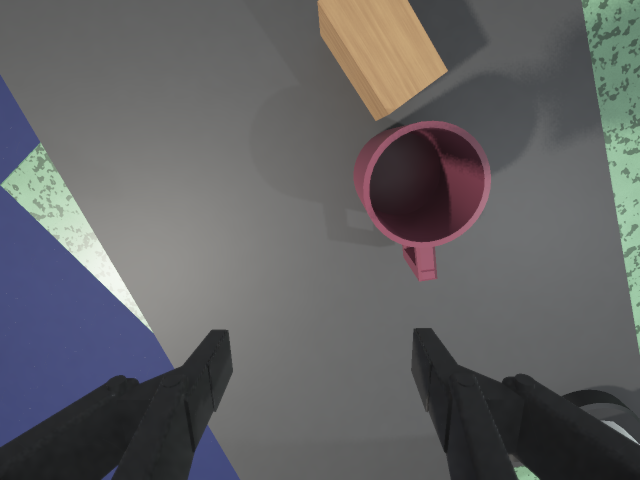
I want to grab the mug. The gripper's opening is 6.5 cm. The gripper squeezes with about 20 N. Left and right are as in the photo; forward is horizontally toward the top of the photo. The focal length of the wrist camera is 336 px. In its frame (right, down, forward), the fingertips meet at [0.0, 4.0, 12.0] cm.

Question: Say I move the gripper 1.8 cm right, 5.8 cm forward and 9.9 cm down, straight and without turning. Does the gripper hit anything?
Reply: No

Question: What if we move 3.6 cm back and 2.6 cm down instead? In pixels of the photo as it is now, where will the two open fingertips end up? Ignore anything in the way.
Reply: [252, 384] and [392, 384]

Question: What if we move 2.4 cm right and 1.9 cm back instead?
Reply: [298, 396] and [473, 396]

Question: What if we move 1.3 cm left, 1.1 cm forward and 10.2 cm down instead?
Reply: [253, 242] and [354, 240]

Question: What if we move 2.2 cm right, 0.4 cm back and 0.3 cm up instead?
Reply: [290, 366] and [476, 365]

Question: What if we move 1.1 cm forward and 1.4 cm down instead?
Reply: [238, 305] and [406, 303]

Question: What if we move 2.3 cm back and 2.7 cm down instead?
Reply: [251, 360] and [394, 359]

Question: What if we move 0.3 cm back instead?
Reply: [230, 358] and [410, 357]

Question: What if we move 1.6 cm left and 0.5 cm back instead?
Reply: [188, 360] and [366, 359]
